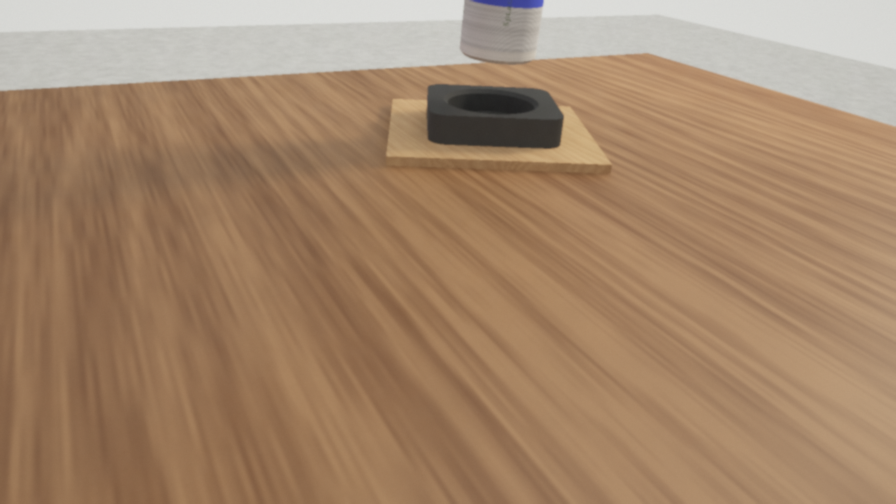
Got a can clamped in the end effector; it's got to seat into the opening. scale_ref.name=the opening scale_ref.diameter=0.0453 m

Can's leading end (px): (497, 56)
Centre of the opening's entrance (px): (491, 100)
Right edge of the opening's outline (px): (534, 104)
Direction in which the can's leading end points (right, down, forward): [-0.09, 0.88, 0.47]
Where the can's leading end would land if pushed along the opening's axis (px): (493, 101)
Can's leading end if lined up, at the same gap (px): (494, 55)

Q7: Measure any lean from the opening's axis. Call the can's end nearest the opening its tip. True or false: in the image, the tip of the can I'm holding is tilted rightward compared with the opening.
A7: False

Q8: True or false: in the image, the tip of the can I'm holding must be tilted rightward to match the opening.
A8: True

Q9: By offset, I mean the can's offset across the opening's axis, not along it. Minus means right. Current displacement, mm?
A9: -1.1 mm

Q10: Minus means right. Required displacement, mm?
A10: 1.1 mm

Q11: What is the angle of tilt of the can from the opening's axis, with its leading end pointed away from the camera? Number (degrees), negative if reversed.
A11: 1
